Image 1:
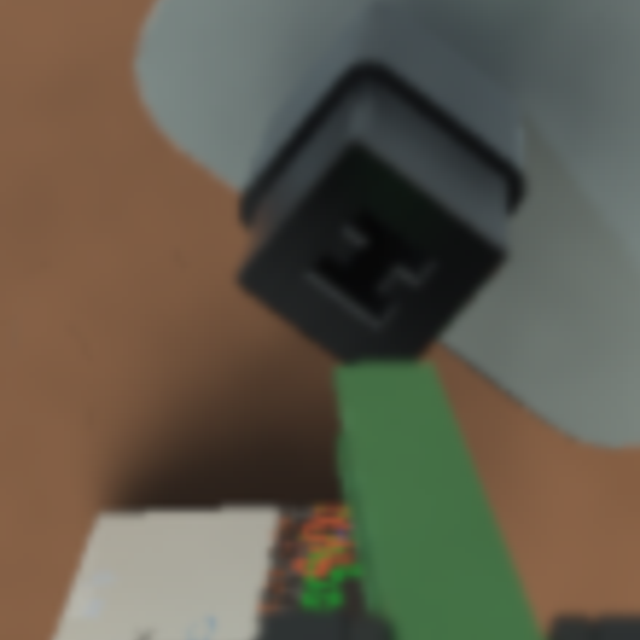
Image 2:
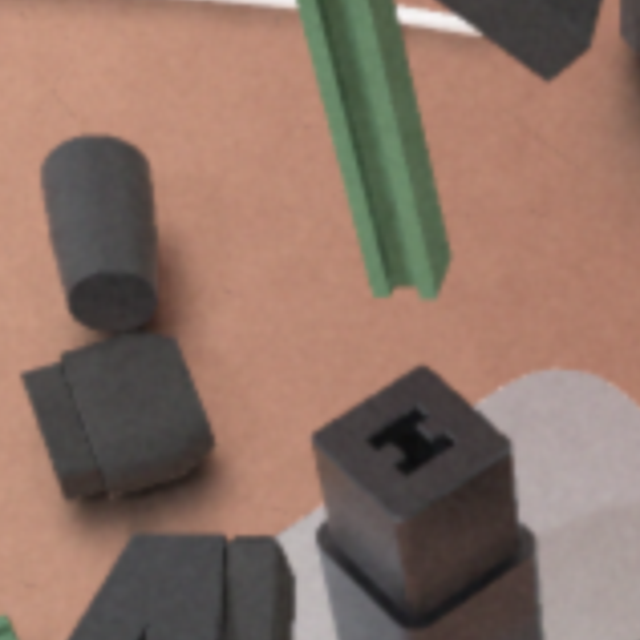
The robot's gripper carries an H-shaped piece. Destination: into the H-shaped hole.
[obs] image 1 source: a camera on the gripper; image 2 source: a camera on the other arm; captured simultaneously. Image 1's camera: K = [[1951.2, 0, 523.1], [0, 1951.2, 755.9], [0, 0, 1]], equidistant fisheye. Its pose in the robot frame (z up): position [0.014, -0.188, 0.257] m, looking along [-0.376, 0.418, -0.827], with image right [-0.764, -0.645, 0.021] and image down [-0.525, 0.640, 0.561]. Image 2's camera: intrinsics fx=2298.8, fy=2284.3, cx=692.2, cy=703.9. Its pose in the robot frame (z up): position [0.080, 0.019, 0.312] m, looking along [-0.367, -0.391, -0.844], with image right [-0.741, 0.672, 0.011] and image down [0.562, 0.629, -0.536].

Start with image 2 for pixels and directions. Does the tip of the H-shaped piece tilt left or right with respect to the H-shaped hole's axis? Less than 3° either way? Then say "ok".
Right
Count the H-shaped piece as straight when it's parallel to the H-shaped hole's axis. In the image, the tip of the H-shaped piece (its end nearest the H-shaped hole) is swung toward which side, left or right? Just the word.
right
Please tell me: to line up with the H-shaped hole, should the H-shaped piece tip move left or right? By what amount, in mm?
2.8 mm left
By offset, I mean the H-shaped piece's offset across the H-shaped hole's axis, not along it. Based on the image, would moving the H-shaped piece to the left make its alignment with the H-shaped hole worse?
No
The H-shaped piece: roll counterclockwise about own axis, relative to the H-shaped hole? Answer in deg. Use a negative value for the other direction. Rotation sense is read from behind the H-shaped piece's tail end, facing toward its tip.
+39
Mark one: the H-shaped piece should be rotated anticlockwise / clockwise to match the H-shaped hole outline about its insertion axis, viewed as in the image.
clockwise
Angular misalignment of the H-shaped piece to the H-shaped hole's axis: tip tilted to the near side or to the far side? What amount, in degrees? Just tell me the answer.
9° to the near side
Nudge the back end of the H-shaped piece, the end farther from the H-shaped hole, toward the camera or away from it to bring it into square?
Toward the camera
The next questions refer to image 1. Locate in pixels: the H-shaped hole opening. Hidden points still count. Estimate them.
(371, 268)
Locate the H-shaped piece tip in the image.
(384, 408)
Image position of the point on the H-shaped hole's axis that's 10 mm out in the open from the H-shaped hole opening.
(365, 307)
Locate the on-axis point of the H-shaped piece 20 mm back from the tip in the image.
(408, 490)
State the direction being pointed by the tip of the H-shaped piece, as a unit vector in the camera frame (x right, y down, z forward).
[-0.15, -0.45, 0.88]
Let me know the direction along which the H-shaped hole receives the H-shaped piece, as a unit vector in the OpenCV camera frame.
[-0.02, -0.56, 0.83]
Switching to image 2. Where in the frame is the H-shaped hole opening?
(411, 439)
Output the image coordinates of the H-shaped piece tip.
(413, 280)
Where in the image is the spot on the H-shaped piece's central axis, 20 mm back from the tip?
(378, 133)
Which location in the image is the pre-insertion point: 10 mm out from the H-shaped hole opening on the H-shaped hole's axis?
(403, 386)
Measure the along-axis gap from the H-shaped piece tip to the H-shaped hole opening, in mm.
26.5
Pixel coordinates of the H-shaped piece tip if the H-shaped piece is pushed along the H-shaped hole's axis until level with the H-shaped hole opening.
(433, 427)
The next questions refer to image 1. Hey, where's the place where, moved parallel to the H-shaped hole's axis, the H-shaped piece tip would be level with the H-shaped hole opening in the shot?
(396, 291)
